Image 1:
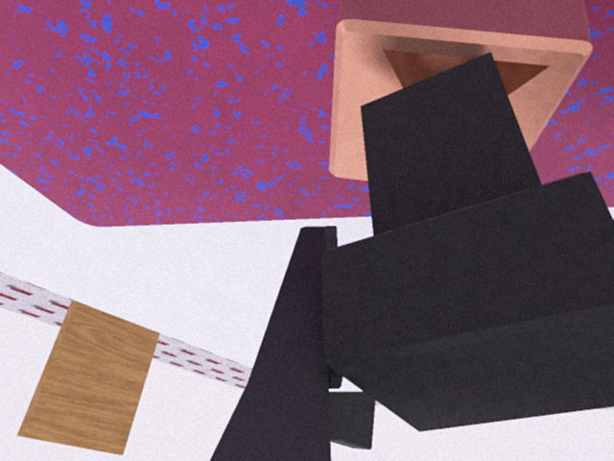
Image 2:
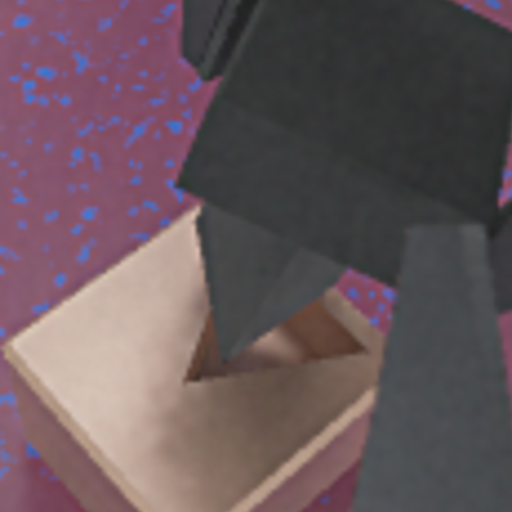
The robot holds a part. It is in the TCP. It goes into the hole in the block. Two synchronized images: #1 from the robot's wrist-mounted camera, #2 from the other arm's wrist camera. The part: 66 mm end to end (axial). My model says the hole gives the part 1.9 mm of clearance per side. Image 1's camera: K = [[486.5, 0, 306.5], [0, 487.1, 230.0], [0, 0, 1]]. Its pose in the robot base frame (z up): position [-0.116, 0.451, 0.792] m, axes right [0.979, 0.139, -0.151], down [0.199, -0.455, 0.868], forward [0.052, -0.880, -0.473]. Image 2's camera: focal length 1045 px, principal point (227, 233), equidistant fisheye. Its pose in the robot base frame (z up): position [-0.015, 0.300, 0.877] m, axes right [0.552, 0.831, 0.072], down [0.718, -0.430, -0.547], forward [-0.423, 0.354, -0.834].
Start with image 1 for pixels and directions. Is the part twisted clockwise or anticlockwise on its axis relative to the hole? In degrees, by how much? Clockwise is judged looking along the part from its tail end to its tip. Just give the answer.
29° anticlockwise
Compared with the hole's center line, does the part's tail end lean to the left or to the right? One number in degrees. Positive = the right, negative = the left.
10
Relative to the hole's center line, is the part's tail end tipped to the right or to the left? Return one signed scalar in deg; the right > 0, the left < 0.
10
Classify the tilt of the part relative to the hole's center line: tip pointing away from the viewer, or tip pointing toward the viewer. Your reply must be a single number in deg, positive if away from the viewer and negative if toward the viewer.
6
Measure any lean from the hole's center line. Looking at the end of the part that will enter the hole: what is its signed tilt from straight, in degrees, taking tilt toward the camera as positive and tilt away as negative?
-6°
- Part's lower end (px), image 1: (433, 105)
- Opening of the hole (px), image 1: (453, 92)
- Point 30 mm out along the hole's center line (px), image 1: (451, 198)
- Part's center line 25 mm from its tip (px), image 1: (452, 185)
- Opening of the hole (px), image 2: (265, 318)
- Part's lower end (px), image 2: (250, 290)
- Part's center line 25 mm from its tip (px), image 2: (293, 221)
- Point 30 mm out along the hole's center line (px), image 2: (283, 231)
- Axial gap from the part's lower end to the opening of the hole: 0.0047 m
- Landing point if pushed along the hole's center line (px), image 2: (248, 303)
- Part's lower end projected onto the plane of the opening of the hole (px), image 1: (433, 91)
